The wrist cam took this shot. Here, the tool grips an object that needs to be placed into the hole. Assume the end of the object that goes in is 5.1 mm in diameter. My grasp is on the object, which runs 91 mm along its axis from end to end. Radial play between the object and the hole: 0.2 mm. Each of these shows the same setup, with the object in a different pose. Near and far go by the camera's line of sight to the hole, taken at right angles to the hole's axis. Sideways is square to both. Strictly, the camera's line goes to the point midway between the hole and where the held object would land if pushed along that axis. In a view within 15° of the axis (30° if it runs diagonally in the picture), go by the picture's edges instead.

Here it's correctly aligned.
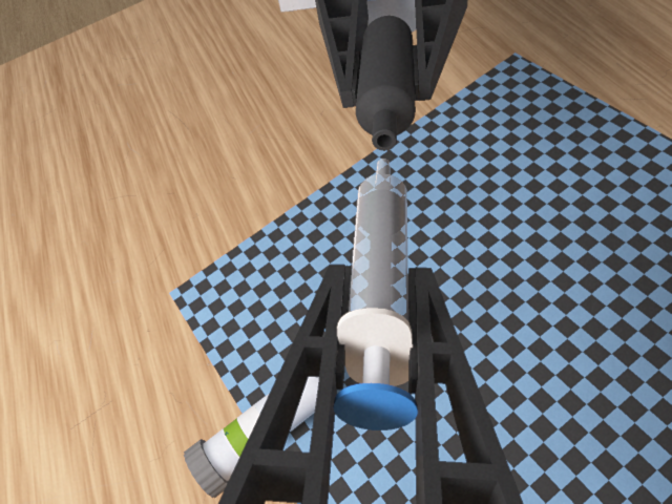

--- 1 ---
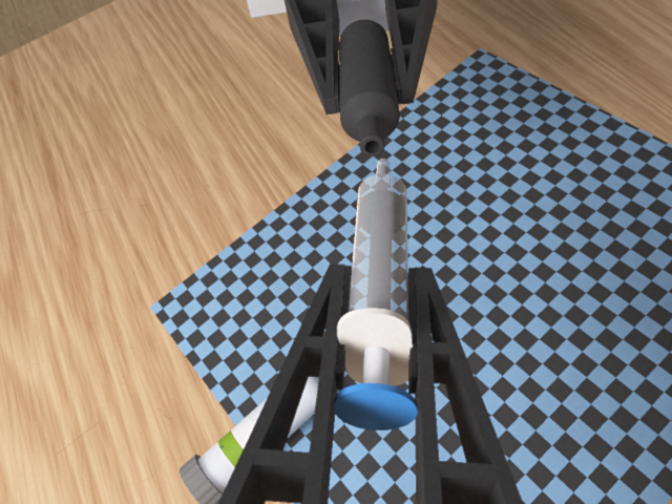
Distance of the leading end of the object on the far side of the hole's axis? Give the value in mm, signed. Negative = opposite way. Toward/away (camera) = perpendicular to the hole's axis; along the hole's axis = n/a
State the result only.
-1.3
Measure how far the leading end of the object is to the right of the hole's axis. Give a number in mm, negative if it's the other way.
3.3
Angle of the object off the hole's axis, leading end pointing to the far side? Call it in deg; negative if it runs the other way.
1
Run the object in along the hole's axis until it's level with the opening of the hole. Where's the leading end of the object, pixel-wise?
[381, 143]

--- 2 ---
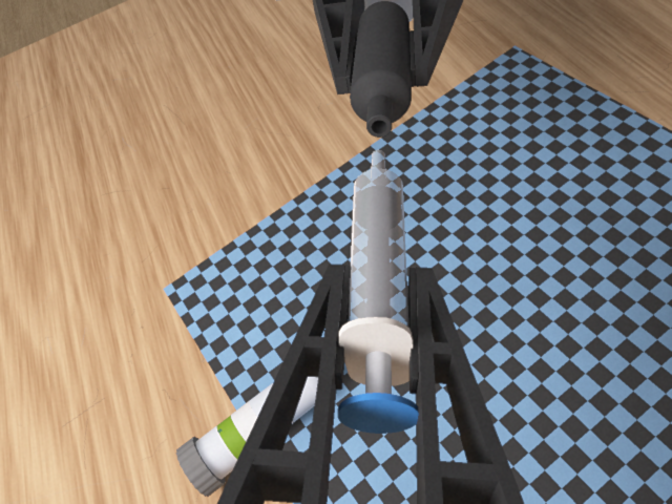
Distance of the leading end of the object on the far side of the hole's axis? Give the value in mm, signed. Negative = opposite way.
3.4
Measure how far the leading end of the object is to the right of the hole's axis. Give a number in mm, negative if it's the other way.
0.2
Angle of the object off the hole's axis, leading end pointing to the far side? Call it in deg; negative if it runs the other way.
-4
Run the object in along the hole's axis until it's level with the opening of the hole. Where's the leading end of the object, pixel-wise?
[379, 135]

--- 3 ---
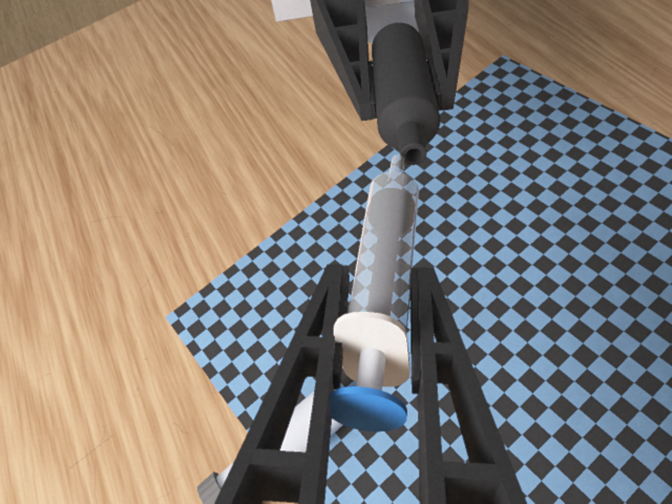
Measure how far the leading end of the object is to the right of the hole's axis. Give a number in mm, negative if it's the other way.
-5.2
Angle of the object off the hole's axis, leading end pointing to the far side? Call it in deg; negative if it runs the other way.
-1
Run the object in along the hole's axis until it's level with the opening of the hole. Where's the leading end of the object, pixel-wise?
[397, 155]

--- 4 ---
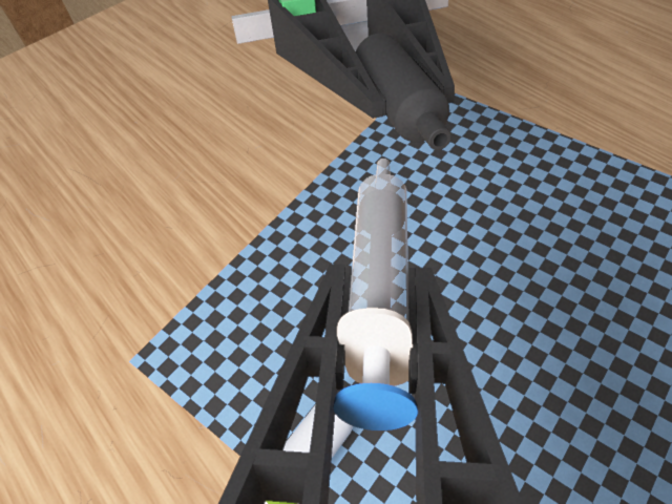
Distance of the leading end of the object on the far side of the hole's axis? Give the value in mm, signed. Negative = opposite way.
-15.3
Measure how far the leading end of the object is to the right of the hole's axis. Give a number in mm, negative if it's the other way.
-20.5
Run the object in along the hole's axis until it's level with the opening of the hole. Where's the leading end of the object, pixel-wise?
[373, 144]

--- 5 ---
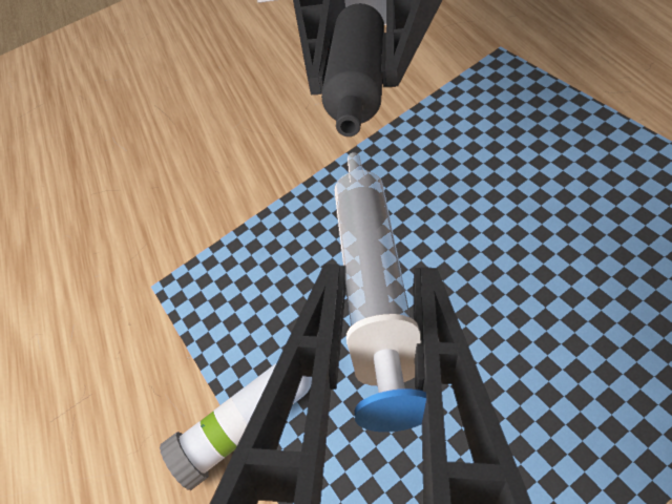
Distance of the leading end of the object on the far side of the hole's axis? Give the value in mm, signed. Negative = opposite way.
1.8
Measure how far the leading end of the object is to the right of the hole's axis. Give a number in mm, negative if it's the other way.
3.0
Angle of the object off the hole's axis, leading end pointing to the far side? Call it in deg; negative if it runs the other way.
-2
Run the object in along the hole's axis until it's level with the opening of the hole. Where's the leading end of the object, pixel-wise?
[356, 132]

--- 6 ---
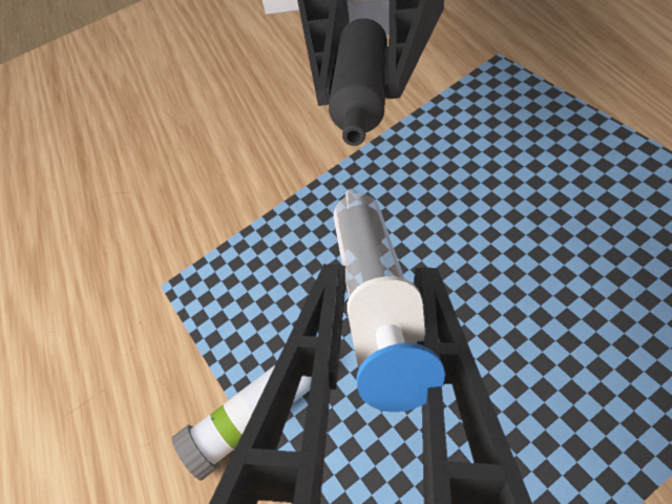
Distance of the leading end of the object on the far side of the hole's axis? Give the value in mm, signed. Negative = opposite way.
6.1
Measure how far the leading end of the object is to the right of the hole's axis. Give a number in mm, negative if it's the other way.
1.3
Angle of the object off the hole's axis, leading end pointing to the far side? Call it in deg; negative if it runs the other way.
15
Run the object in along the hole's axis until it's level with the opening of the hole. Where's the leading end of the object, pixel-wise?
[355, 150]

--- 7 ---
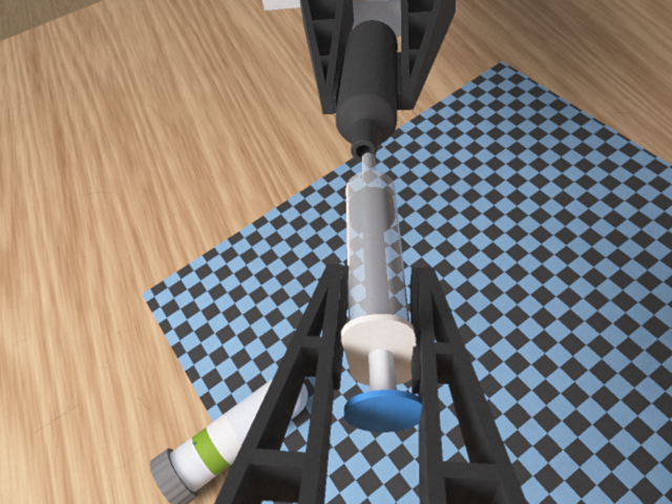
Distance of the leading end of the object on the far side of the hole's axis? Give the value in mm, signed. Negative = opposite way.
-0.8
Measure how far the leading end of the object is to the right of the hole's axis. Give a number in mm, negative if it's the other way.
1.7
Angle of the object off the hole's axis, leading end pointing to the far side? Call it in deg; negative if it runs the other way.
-2
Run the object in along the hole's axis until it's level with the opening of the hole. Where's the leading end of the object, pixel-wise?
[368, 150]
